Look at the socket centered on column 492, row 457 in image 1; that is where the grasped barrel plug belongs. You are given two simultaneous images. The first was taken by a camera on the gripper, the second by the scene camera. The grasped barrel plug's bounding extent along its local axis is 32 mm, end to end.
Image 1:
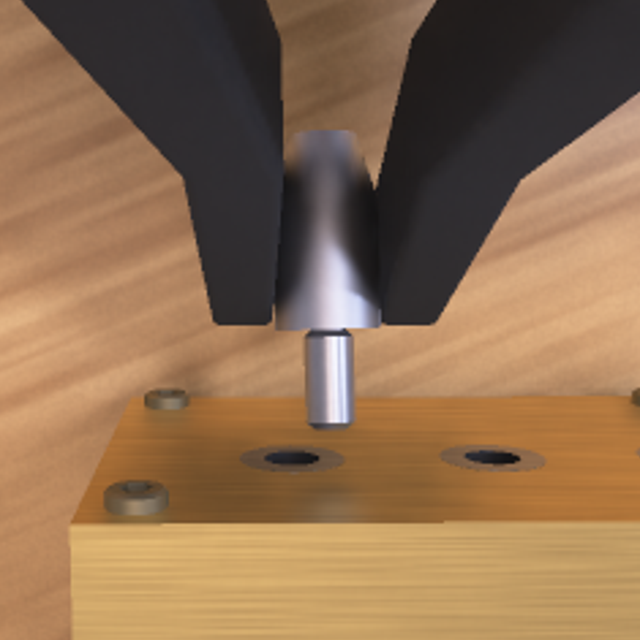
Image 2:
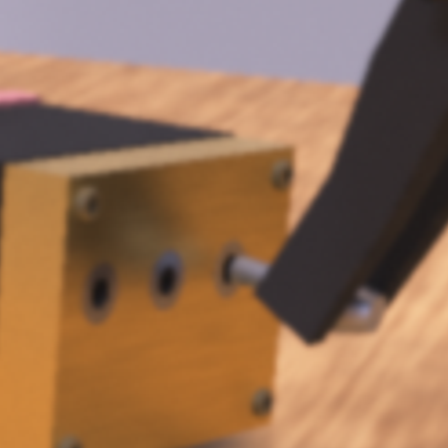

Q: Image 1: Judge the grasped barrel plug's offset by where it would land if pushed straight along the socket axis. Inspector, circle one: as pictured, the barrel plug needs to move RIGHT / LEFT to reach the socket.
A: Right
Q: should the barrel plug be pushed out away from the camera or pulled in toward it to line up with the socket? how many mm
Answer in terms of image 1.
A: pushed out away from the camera, 4 mm
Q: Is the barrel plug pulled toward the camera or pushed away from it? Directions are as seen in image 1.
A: pulled
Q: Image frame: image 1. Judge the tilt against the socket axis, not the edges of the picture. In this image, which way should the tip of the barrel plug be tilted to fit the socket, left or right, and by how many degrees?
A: Left, 3 degrees
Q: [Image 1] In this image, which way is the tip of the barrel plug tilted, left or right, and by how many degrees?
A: Right, 3 degrees
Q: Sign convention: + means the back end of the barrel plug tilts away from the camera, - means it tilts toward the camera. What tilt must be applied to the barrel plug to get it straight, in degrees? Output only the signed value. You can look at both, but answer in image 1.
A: -7
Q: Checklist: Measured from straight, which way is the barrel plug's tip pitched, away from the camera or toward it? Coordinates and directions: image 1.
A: The tip is pitched 7° toward the camera.
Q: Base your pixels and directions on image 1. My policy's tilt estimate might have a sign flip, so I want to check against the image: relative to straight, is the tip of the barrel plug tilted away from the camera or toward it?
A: The tip is tilted toward the camera.
